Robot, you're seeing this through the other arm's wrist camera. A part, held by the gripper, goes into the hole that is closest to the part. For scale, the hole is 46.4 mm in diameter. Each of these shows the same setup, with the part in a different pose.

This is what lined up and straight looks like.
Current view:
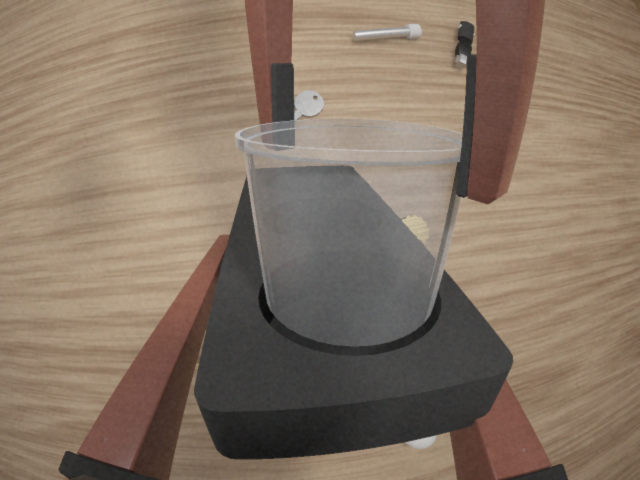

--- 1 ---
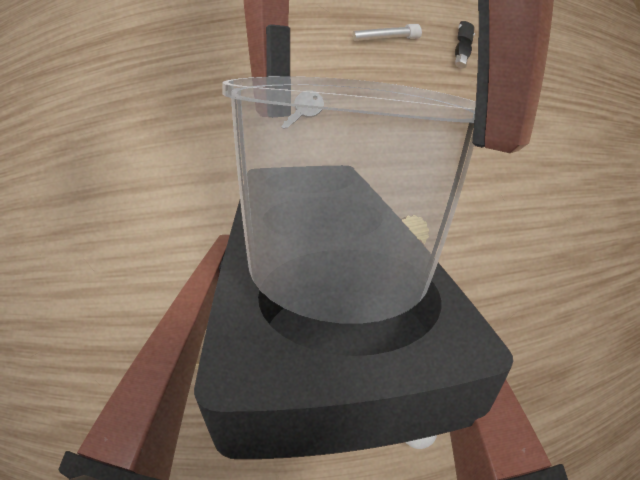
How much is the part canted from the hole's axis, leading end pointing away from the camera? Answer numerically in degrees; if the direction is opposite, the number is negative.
4
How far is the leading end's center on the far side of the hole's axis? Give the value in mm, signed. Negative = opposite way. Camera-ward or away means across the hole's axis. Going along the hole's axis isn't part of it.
-3
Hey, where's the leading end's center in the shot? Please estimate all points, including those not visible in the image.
(340, 260)
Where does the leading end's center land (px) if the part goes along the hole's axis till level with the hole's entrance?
(339, 296)
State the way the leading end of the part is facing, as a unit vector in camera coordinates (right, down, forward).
[-0.05, 0.88, 0.48]

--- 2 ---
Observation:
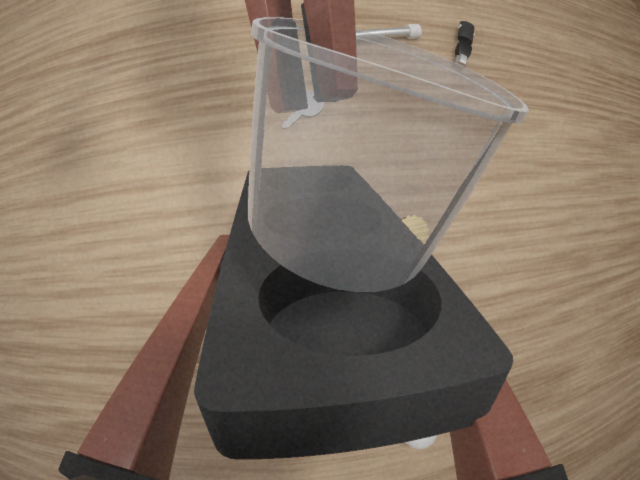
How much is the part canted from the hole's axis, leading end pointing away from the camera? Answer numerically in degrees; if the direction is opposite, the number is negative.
14
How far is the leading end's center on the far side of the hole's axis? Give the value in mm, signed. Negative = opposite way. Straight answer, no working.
0
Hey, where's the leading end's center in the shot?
(341, 220)
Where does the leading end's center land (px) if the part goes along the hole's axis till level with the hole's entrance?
(338, 290)
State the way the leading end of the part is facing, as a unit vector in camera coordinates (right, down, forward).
[-0.21, 0.75, 0.63]

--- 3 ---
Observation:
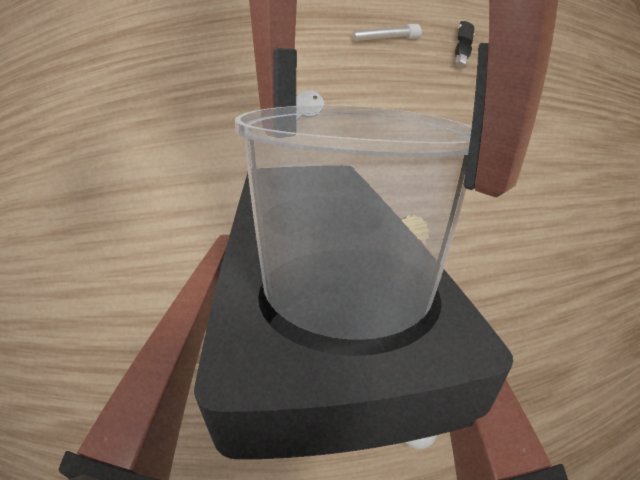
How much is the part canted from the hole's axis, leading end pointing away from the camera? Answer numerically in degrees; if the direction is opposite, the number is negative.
2
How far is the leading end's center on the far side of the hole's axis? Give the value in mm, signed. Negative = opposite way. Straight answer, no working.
0
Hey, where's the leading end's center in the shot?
(349, 279)
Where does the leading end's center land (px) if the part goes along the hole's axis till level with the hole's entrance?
(348, 291)
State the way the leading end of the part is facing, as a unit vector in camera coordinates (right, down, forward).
[-0.02, 0.89, 0.45]
